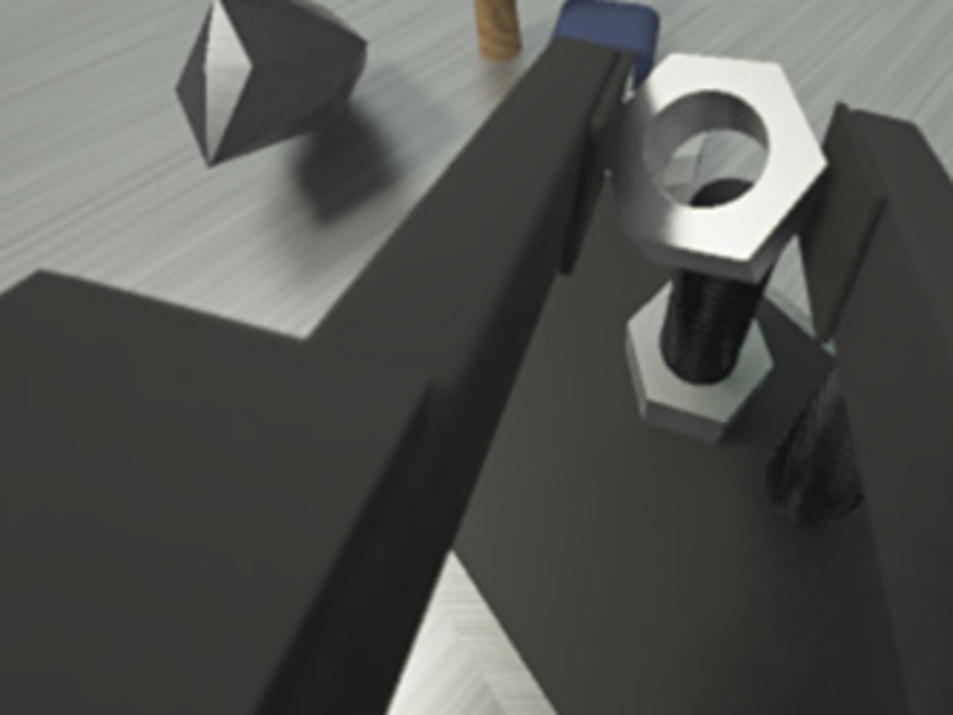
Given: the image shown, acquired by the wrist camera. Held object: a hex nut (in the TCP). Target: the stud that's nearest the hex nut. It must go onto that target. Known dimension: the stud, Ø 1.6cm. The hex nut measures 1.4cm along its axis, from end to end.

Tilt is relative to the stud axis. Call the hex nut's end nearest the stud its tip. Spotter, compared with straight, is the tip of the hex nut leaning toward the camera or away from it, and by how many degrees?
Away from the camera, 19°
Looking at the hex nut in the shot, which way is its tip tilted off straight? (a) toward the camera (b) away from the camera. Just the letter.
b
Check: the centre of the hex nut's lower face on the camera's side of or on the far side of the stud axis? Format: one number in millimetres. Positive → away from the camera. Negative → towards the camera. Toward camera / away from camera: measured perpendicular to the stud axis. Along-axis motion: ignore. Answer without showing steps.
+0.2
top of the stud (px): x=737, y=218
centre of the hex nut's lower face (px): x=719, y=182
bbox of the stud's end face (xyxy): [689, 178, 785, 262]
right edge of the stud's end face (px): x=785, y=233
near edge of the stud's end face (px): x=726, y=259
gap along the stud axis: 7.0 mm
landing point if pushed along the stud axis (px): x=713, y=209
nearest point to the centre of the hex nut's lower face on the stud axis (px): x=745, y=191
